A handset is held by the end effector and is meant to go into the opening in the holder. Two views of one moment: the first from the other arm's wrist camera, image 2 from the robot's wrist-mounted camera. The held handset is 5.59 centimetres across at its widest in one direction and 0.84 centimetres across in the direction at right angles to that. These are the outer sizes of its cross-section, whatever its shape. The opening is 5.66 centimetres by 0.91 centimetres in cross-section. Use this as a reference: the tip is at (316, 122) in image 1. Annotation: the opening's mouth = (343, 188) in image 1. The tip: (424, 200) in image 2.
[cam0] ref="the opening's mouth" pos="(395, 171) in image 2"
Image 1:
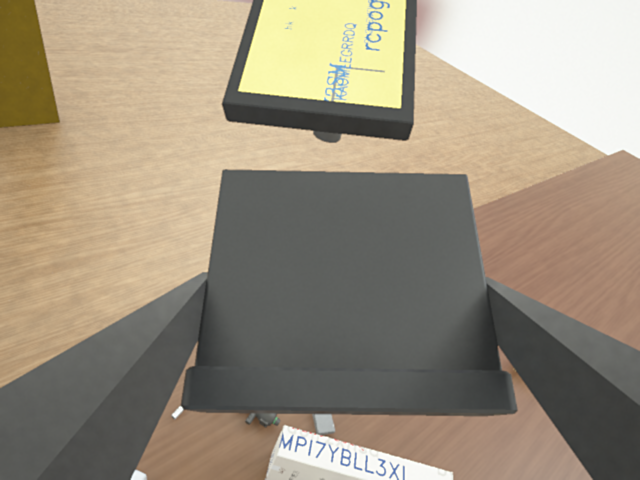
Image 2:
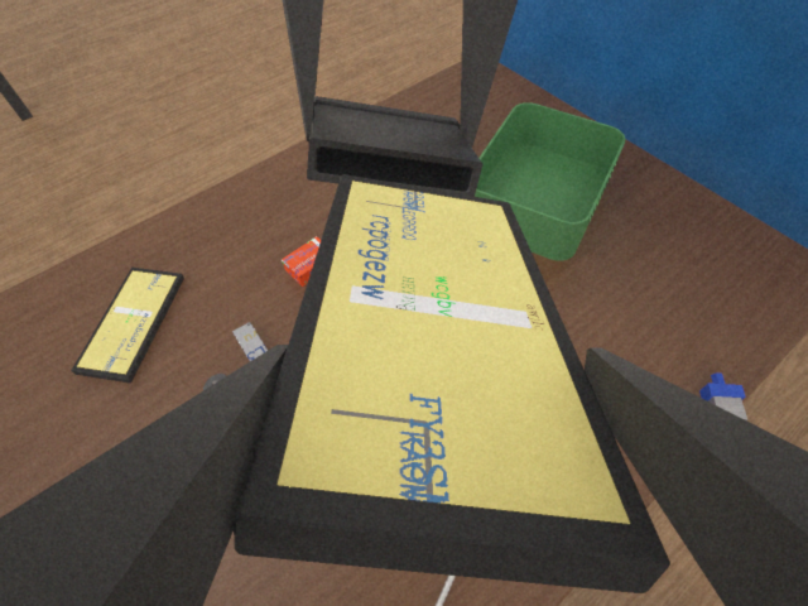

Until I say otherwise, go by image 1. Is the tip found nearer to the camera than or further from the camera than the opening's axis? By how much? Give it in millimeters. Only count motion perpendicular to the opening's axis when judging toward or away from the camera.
Further, 0.1 mm
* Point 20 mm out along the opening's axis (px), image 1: (342, 129)
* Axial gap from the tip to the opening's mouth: 22.9 mm

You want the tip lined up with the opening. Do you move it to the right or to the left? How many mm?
Right, 7.6 mm

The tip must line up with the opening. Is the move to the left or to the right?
Right

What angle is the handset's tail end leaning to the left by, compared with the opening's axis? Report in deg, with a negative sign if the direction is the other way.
-6

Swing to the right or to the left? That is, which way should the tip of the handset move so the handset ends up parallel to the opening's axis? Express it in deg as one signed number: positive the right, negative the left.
6
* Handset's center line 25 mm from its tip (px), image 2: (427, 233)
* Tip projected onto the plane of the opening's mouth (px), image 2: (416, 175)

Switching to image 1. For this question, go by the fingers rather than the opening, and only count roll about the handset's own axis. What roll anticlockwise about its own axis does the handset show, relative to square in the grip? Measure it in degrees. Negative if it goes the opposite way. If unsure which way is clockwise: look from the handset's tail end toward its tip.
-9

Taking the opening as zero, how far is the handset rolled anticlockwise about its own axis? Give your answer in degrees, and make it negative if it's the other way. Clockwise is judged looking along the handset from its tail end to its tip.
0

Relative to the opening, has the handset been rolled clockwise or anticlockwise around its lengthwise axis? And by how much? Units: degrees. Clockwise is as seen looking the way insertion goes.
0 deg
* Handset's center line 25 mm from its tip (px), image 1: (326, 62)
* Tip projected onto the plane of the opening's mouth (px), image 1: (315, 188)
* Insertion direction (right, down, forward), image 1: [-0.01, 0.90, -0.43]
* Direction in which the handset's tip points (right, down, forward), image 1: [-0.12, 0.90, -0.43]
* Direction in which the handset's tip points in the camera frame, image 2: [0.00, -0.55, 0.83]
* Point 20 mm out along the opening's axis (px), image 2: (401, 192)

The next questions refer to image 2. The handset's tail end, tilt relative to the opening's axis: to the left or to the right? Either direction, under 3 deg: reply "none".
Left

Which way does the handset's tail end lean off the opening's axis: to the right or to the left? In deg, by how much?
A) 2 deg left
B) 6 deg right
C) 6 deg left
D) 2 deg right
C
